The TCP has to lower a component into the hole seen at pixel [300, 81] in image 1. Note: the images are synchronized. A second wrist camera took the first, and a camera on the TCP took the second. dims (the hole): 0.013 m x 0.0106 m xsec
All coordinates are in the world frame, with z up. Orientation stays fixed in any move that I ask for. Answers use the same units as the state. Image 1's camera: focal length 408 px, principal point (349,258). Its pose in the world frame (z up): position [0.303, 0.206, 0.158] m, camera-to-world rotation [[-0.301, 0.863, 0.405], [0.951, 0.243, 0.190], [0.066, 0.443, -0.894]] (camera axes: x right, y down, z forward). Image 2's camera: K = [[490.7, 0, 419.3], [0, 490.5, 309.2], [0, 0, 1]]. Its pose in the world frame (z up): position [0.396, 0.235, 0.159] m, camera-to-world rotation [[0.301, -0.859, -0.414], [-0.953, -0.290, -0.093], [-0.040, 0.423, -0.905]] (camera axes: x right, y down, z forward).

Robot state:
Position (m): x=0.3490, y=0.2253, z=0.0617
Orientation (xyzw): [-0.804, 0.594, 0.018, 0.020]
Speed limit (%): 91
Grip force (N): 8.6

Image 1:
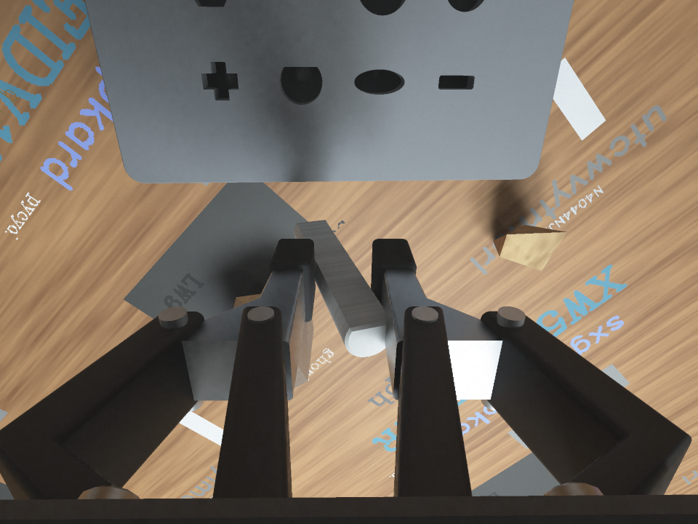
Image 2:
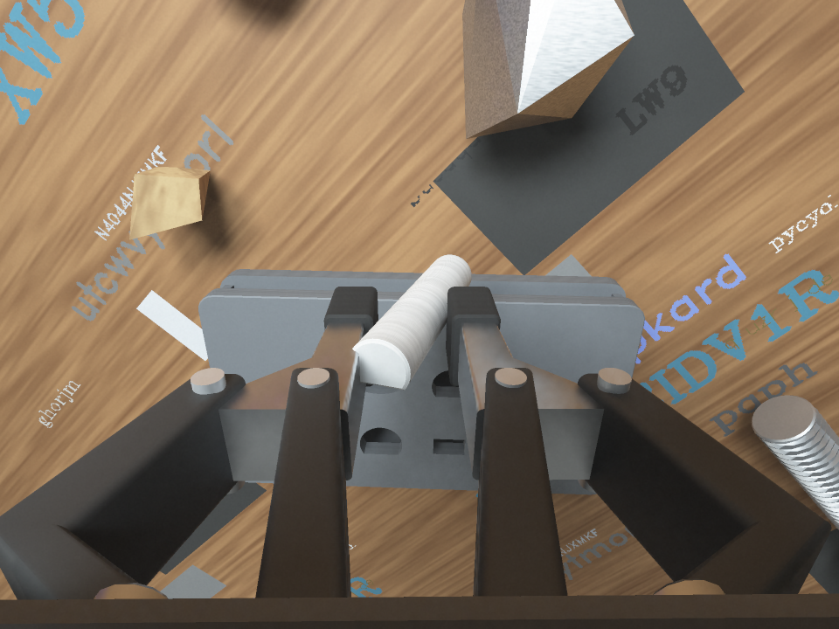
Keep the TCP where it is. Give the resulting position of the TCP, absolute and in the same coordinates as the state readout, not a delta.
x=0.3490, y=0.2253, z=0.0617
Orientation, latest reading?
[-0.804, 0.594, 0.018, 0.020]
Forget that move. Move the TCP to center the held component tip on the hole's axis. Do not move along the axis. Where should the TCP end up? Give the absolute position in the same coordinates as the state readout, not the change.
x=0.3079, y=0.2107, z=0.0617
